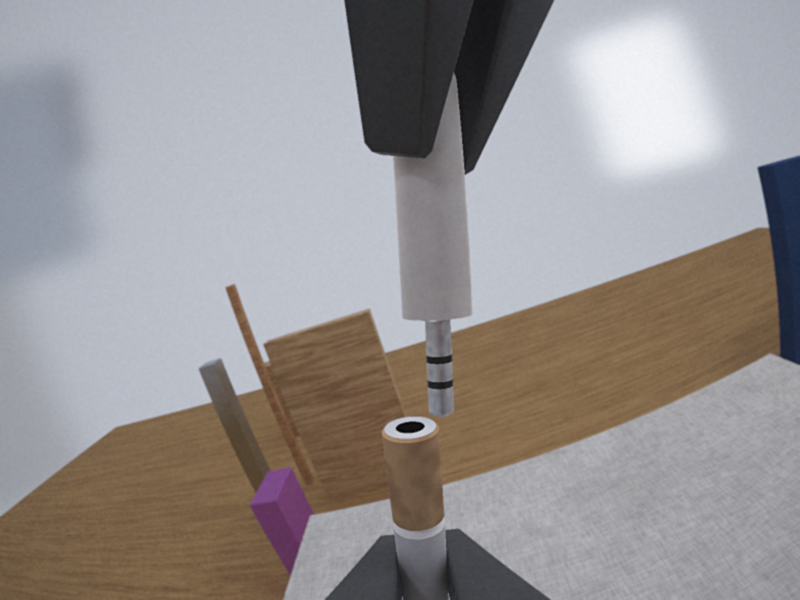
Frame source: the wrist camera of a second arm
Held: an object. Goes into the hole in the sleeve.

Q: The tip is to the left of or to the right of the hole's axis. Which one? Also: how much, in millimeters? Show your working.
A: Tip at (441, 414), hole at (410, 427)
Gap along the axis ≈ 0.5 mm
Pushed straight in, it lands at (441, 417)
Its miss has a component of 32.3 px right
Scale that way ≈ 7.22 px/mm
Offset = 32.3 / 7.22 = 4.5 mm
Final answer: 4.5 mm right

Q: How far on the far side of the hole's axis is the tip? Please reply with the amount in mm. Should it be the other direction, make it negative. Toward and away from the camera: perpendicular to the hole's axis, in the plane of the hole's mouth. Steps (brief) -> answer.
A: Tip at (441, 414), hole at (410, 427)
Gap along the axis ≈ 0.5 mm
Pushed straight in, it lands at (441, 417)
Its miss has a component of 7.7 px to the far side
Scale that way ≈ 2.95 px/mm
Offset = 7.7 / 2.95 = 2.6 mm
Final answer: 2.6

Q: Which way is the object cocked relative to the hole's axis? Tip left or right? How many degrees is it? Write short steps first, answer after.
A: Tip at (441, 414)
30 mm back along its center line: (430, 197)
If it were straight, that would be at (424, 196)
The difference has a component of 7.0 px right
At about 7.55 px/mm, that's 7.0 / 7.55 = 0.9 mm
Its tail end leans asin(0.9 / 30) = 2° that way, so its tip points left
Final answer: 2° left

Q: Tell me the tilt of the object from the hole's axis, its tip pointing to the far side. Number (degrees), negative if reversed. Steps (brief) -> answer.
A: If it were straight, the object would be seen about 67° from end-on
It's seen about 70° from end-on
Its tail end leans 70 - 67 = 3° to the far side, so its tip points to the near side
Final answer: -3
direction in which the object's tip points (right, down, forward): [0.06, 0.99, 0.08]
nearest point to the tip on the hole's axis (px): (409, 424)
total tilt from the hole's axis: 4°
